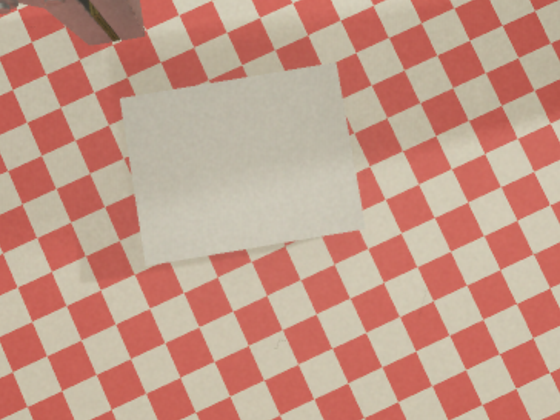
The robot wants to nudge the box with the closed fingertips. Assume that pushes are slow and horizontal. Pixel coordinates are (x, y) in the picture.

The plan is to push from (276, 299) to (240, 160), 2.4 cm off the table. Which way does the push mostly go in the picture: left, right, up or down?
up

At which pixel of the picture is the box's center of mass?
(243, 167)

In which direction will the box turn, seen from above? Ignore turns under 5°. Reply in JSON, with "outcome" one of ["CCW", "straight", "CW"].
{"outcome": "straight"}
